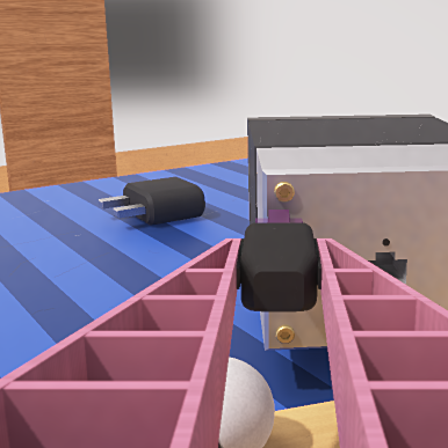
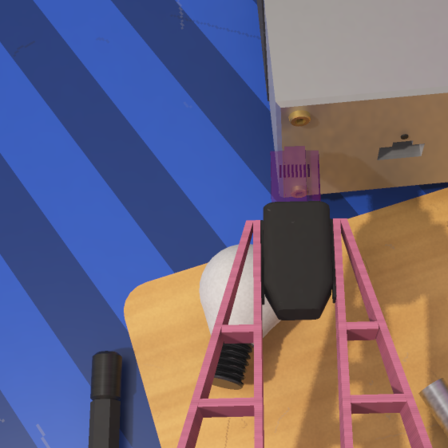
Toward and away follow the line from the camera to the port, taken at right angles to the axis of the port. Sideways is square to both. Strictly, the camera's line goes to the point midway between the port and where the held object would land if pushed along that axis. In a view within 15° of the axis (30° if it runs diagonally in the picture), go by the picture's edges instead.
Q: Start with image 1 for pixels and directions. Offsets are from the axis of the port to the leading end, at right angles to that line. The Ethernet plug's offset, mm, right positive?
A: -20.1 mm
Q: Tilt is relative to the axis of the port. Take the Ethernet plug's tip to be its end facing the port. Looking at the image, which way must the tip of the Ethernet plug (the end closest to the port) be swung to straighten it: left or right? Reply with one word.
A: left
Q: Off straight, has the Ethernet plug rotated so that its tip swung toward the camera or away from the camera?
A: Away from the camera
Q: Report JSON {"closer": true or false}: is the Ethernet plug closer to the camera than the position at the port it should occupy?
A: {"closer": true}
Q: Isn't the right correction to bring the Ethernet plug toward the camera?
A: No
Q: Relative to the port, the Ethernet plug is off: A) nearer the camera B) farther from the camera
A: A
